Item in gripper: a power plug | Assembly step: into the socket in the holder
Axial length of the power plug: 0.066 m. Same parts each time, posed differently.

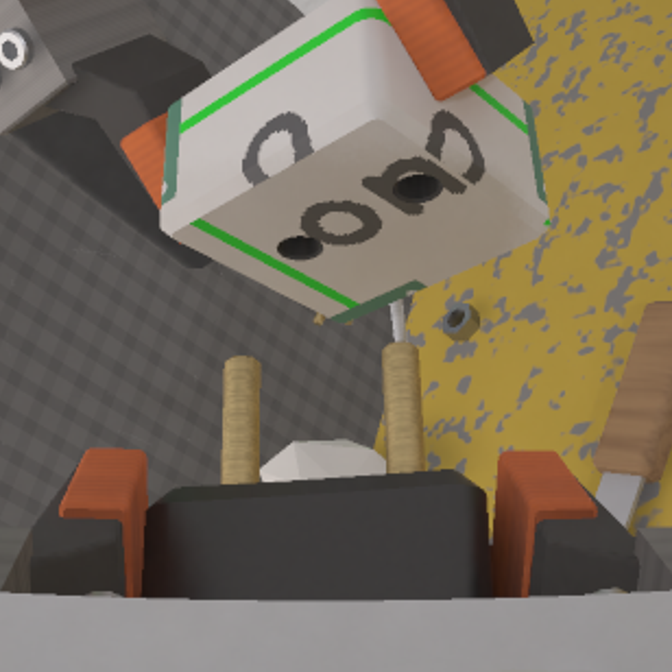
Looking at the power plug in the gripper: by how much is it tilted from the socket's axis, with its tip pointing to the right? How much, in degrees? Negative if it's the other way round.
0
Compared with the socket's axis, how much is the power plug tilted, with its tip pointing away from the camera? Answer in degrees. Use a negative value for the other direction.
0
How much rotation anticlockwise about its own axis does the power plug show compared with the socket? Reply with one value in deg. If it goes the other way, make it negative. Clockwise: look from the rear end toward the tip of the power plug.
-33
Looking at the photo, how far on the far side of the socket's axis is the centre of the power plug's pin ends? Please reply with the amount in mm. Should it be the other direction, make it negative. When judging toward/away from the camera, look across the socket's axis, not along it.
+4.9
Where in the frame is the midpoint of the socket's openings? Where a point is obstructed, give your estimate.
(356, 219)
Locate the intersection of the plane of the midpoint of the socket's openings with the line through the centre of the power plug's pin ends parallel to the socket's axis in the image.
(318, 242)

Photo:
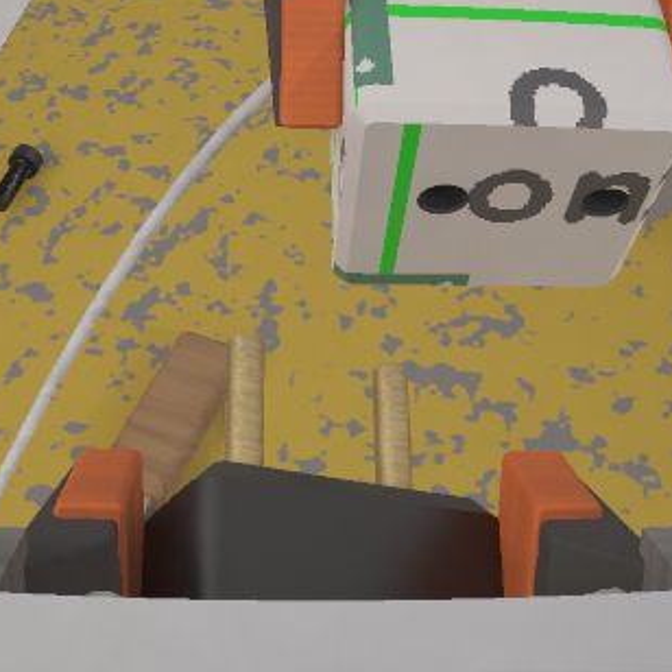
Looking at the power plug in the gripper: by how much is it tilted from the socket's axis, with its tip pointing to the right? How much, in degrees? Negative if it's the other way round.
0
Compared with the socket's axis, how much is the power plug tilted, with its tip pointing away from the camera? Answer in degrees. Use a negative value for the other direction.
0
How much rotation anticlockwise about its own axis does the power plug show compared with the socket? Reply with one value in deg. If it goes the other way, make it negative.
-23
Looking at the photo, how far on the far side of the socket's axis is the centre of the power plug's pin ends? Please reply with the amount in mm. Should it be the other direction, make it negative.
+12.6
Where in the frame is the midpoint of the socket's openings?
(525, 201)
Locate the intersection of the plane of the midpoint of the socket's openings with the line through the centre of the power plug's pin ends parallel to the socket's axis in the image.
(318, 273)

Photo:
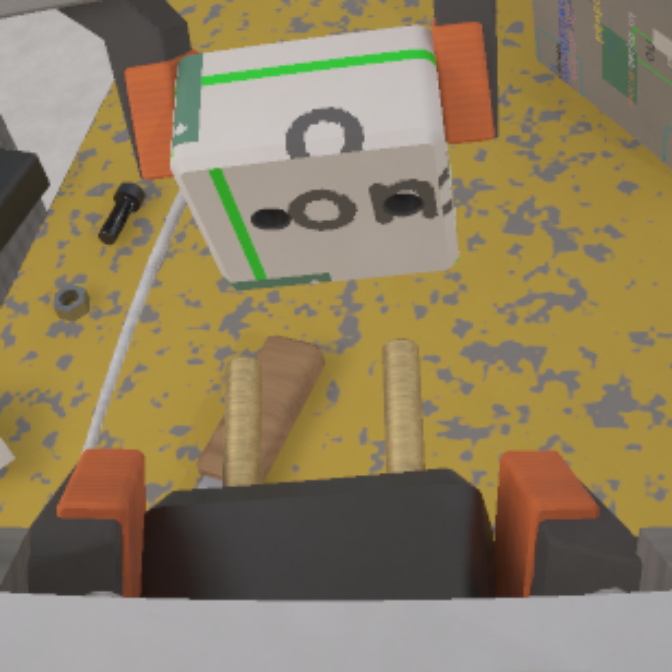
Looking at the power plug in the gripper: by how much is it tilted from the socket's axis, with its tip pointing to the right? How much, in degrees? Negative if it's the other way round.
0
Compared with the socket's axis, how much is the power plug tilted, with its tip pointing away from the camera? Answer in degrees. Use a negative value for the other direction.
-1
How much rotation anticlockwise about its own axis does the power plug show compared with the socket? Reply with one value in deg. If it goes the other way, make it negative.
+3
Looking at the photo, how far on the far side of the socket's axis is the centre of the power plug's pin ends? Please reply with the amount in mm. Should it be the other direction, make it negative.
-13.2
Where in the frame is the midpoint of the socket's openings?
(336, 212)
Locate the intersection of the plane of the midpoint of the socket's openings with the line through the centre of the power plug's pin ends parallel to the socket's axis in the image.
(317, 157)

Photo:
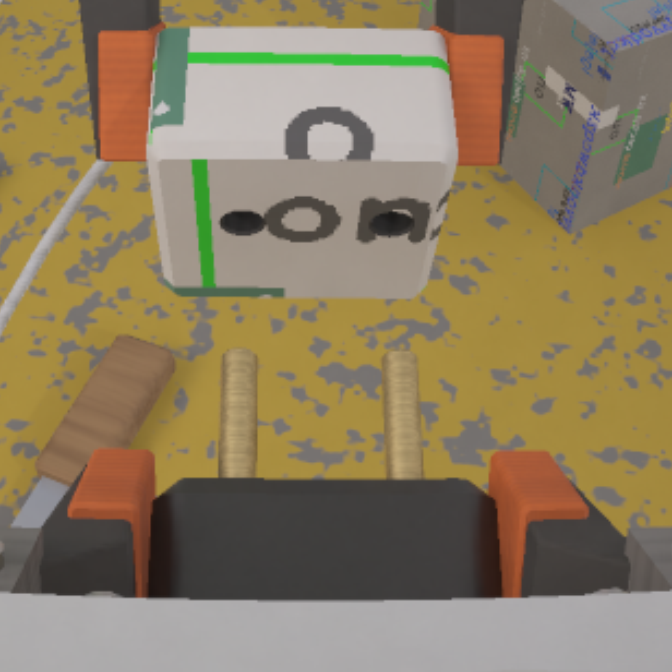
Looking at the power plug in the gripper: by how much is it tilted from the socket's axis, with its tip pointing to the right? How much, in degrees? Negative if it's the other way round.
0
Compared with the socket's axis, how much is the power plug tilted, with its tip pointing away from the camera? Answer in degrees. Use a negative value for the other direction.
0
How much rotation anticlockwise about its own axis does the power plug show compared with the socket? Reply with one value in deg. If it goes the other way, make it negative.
0
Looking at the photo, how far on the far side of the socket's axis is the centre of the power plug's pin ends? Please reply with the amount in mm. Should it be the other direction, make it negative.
0.0
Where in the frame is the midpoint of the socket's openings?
(317, 223)
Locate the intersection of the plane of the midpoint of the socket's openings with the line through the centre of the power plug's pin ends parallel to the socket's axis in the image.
(317, 223)

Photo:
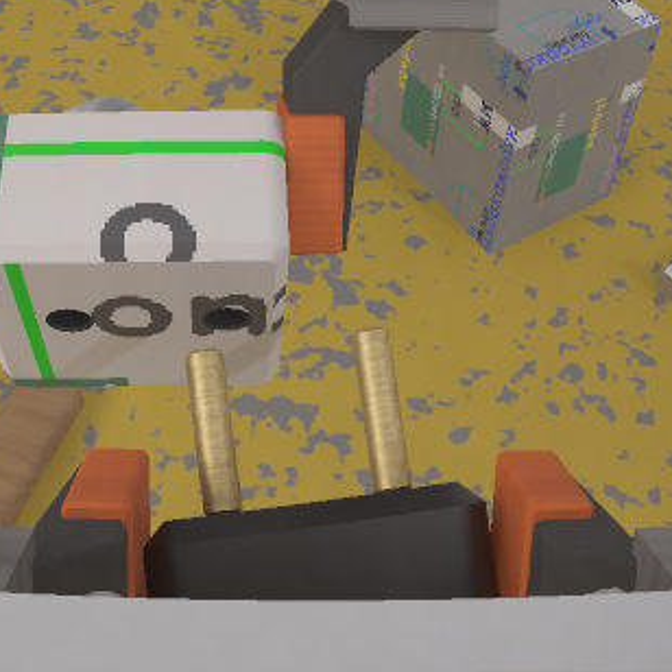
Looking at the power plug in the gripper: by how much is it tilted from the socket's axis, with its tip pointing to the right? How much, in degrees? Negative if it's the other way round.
-7
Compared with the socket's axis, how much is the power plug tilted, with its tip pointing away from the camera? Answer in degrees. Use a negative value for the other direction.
-16
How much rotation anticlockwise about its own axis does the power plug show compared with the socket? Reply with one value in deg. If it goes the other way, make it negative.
+3
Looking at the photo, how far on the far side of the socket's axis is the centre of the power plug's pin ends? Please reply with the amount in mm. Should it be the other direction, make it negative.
-5.8
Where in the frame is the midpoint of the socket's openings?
(148, 320)
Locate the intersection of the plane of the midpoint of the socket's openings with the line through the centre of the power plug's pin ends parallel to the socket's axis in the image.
(284, 295)

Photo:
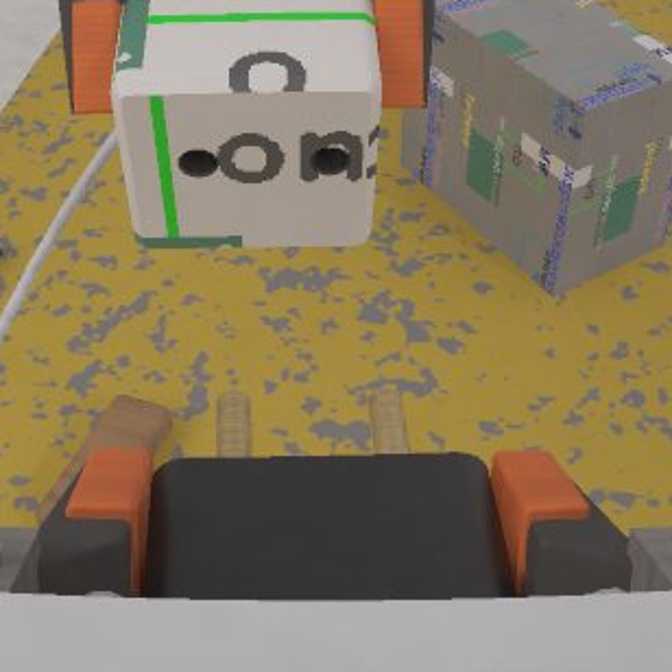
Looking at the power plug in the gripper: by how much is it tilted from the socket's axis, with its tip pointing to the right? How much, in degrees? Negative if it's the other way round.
-2
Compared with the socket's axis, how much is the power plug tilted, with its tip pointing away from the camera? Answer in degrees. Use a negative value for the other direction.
+17
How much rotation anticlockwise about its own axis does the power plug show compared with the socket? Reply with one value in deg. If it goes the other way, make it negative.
-1
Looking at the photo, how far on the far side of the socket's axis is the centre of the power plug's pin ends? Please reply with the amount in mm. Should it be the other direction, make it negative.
+3.7
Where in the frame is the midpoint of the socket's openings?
(264, 162)
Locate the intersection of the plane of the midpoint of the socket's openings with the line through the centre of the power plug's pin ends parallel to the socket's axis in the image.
(302, 179)

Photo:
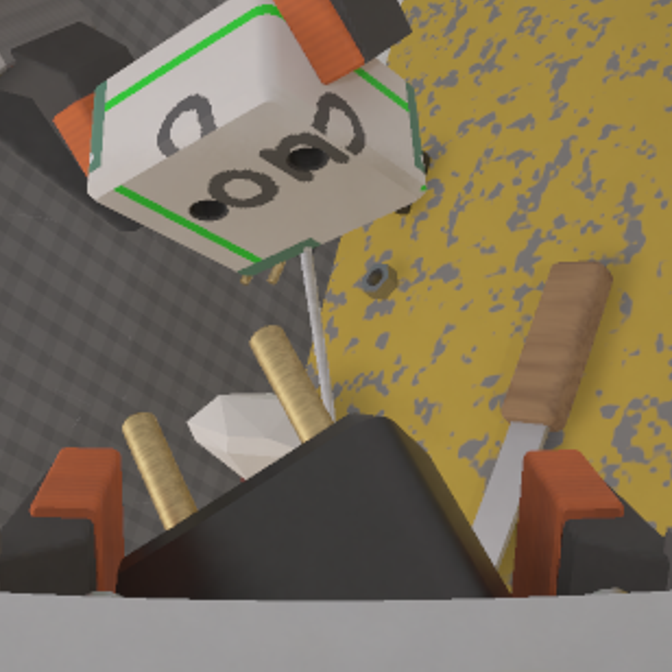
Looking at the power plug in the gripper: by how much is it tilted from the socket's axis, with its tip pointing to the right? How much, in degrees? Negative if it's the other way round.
-23
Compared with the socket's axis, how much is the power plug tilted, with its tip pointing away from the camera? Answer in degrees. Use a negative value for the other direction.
+9
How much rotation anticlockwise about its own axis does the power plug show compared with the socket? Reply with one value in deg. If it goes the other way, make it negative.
-18
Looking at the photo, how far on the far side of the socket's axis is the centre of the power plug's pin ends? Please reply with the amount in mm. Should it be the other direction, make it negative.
-9.4
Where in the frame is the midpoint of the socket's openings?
(256, 186)
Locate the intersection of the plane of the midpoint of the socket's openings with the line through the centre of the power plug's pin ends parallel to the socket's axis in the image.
(201, 148)

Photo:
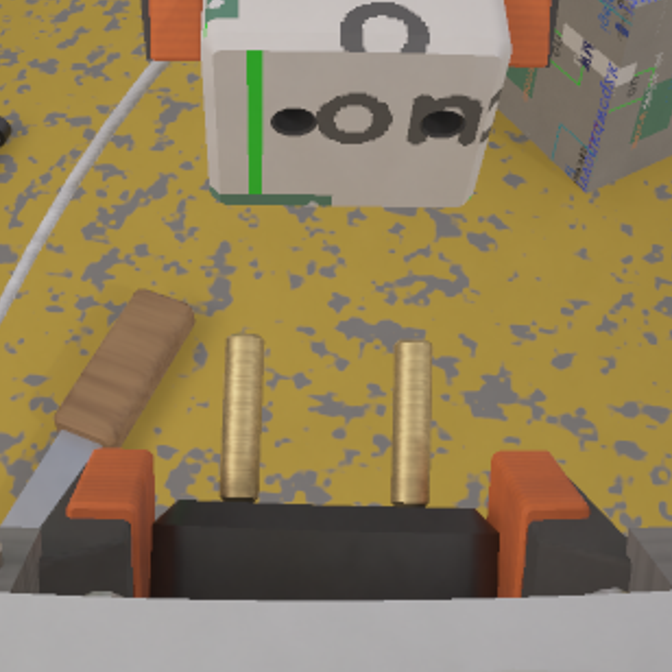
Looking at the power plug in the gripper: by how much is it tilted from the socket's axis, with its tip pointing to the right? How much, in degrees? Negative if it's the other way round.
+3
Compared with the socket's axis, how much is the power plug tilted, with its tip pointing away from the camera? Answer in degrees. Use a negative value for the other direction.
-18
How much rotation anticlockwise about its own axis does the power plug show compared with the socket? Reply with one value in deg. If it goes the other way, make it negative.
0
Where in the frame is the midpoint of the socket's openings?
(368, 123)
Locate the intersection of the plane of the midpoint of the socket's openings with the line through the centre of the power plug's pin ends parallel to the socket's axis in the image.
(324, 123)
